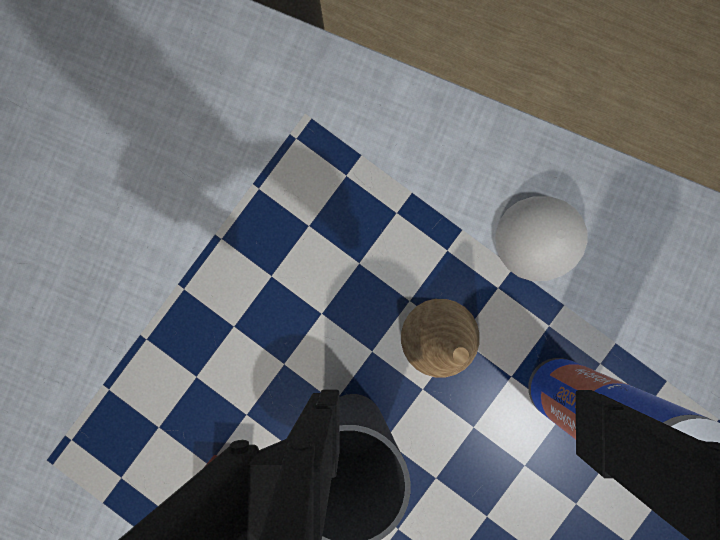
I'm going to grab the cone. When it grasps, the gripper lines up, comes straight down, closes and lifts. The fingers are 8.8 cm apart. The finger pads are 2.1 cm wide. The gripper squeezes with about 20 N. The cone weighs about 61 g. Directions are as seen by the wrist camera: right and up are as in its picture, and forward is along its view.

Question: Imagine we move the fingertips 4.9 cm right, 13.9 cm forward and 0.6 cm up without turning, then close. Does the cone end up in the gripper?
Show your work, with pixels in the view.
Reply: Open fingertips: [414, 337] and [531, 337]
Their height above the table: 4.6 cm
Way in: clear.
The fingers overlap it by 2.2 cm from their tips.
Width at the pads: 2.9 cm
Once gripped, the pads press on it about 25° from head-on.
Weight: about 61 g
Center of mass: [445, 342], 0.6 cm horizontally from the middle of where it's gripped
The pads can hold that.
Answer: Yes.

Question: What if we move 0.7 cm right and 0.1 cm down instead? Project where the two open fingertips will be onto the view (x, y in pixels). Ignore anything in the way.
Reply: [359, 423] and [595, 424]

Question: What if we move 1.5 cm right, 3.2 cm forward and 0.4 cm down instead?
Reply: [375, 400] and [566, 400]

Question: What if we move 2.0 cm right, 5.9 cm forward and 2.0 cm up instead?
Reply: [382, 338] and [546, 338]

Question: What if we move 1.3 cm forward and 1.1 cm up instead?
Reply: [341, 381] and [556, 381]
